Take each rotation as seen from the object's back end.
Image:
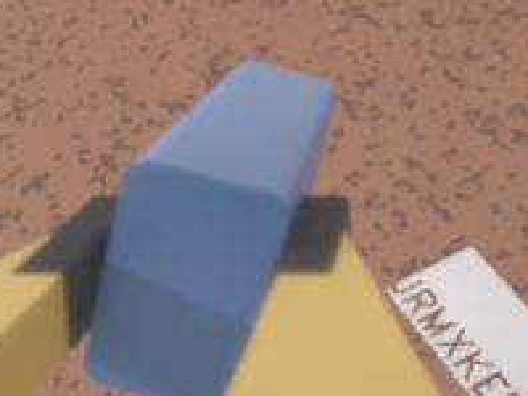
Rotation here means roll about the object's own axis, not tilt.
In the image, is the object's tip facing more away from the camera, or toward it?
Away
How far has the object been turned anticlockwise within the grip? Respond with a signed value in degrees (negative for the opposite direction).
-15.7
